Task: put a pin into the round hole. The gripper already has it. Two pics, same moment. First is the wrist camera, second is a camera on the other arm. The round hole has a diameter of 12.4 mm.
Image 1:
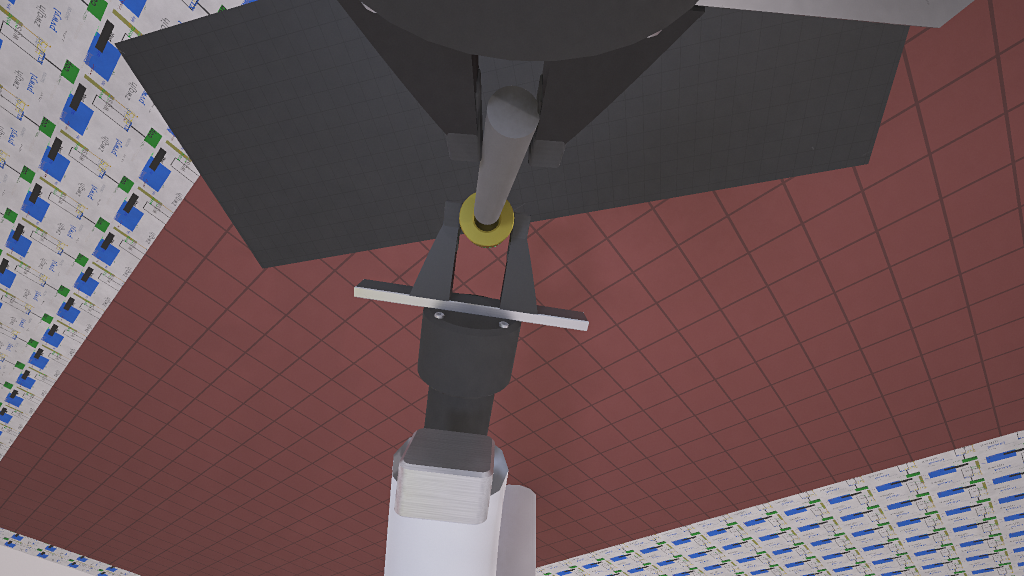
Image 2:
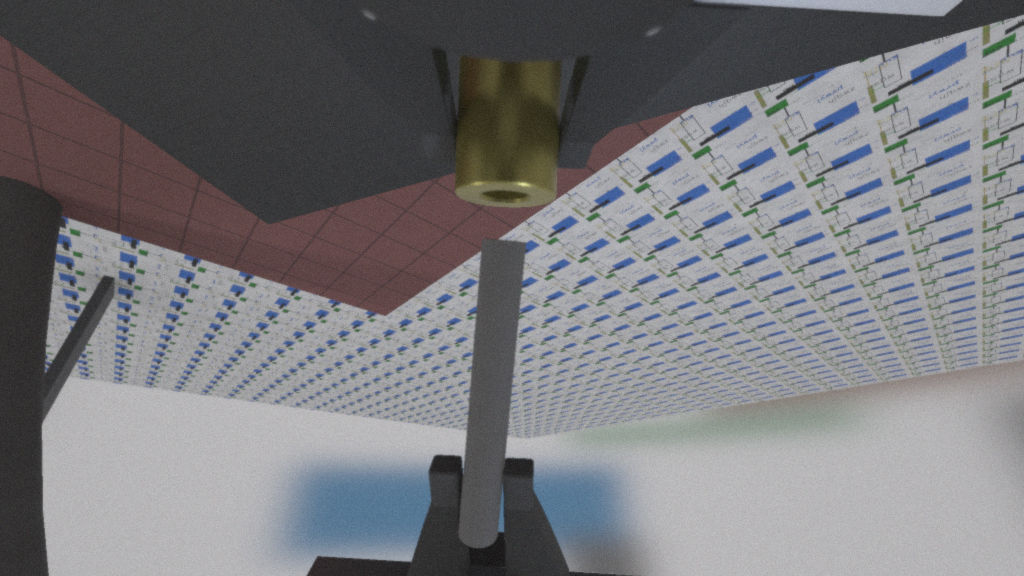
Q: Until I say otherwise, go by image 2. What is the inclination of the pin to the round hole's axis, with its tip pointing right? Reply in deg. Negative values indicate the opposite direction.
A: 3

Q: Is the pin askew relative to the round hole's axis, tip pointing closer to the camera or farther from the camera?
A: Closer

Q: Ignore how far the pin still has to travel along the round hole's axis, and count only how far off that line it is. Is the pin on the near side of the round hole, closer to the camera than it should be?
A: No

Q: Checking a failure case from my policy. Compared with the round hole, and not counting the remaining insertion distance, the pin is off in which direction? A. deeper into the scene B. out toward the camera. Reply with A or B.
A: A
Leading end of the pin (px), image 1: (487, 211)
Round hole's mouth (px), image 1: (486, 218)
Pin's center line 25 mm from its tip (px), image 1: (491, 195)
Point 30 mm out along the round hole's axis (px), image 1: (486, 210)
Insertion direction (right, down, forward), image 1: [-0.06, -0.09, 0.99]
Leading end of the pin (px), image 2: (504, 240)
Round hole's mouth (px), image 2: (505, 196)
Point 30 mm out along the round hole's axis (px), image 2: (500, 310)
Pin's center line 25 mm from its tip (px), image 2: (496, 330)
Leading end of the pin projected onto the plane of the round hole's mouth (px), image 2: (505, 198)
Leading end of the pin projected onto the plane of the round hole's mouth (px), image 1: (487, 214)

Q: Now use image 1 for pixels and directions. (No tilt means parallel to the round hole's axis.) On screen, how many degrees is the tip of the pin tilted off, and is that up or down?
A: 8°, down

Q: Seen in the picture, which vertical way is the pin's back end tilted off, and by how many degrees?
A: Up, 8°
